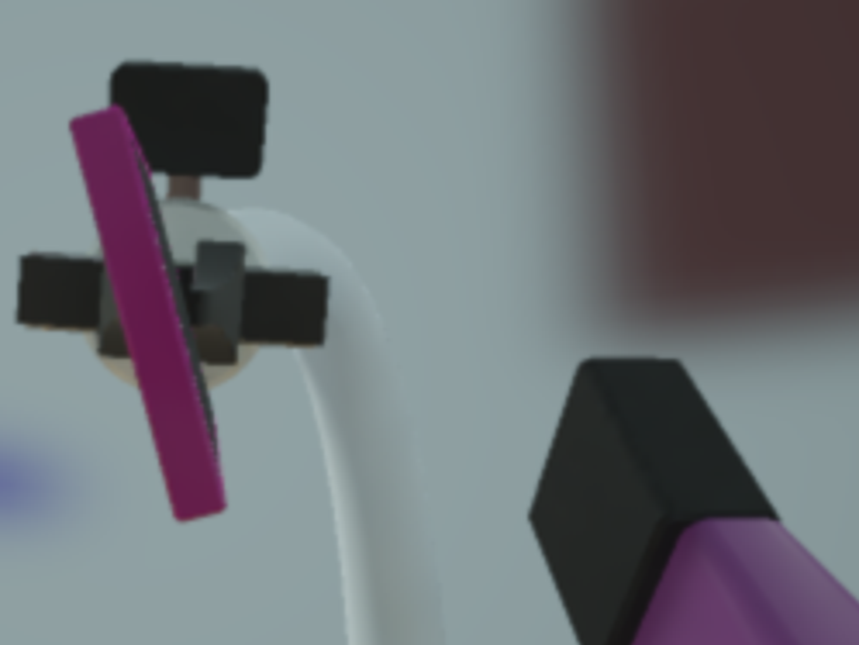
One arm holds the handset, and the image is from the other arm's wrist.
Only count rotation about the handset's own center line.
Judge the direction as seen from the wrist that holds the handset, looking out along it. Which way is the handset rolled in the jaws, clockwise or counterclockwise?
Clockwise
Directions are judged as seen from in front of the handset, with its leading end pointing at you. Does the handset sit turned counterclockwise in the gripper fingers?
Yes
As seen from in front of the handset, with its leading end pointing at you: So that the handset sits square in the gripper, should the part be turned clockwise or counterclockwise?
Clockwise
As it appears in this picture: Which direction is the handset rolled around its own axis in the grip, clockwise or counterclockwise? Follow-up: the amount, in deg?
Counterclockwise, 19.0 degrees
